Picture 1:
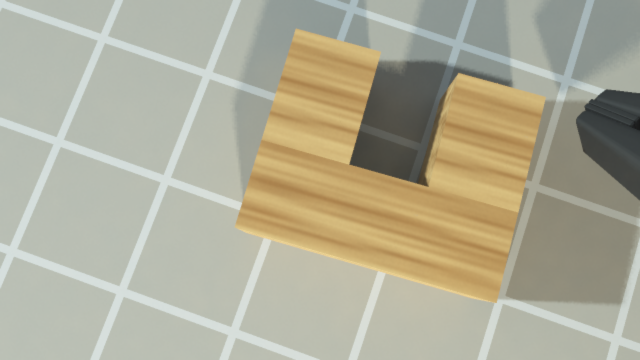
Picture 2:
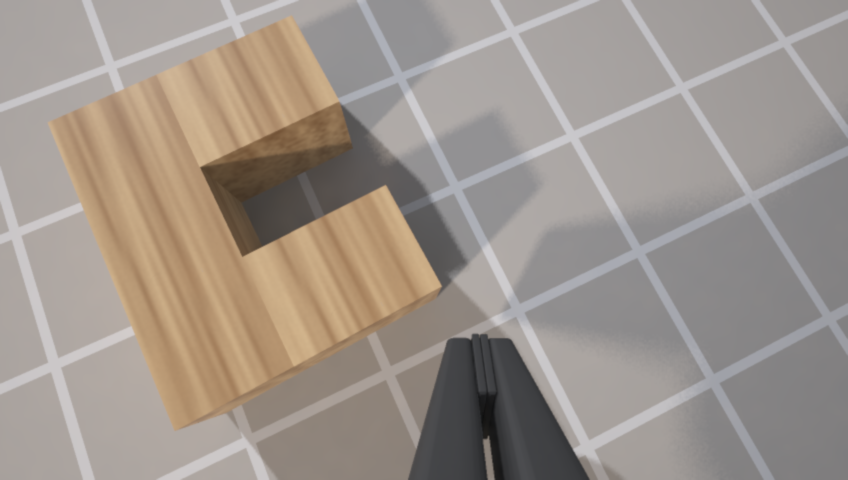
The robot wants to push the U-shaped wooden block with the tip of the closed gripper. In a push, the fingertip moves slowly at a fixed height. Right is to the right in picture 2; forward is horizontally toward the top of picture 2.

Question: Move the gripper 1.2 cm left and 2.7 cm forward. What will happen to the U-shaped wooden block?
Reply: It slides, and turns counterclockwise by about 15° (seen from above).

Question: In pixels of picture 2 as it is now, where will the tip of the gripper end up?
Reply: (424, 239)

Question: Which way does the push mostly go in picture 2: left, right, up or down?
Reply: up
